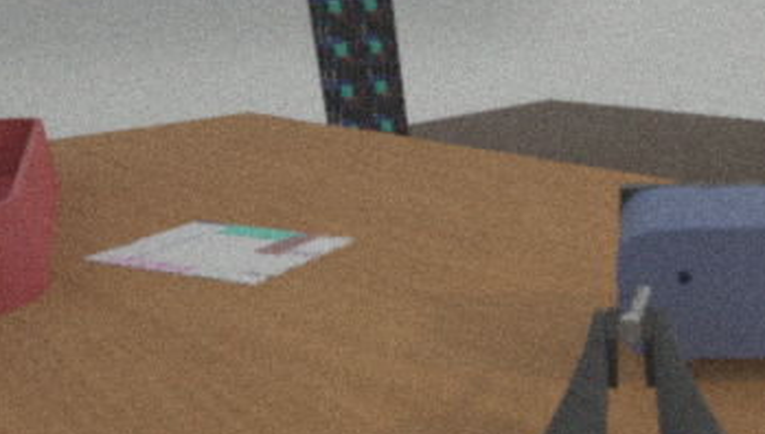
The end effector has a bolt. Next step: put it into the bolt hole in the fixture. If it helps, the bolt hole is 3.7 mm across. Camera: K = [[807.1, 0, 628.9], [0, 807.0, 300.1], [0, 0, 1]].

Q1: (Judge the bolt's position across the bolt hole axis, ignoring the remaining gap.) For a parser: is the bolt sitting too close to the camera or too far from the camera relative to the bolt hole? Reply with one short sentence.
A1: It is too far from the camera.

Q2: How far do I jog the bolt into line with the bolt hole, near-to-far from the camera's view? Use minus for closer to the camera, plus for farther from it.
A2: -0.9 mm

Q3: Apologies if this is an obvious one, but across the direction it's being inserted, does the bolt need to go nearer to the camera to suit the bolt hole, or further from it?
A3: nearer

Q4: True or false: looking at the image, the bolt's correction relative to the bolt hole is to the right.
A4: True

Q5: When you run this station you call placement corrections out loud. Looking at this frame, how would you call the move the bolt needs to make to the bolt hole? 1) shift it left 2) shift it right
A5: 2

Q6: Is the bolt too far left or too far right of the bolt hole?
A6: left

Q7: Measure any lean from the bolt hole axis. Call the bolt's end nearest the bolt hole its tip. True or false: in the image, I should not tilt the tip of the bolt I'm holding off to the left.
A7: False

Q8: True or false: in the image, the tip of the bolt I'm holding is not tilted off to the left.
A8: True

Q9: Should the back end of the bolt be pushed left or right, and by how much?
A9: Right, 6.6°

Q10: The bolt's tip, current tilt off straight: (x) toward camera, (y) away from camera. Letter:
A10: y
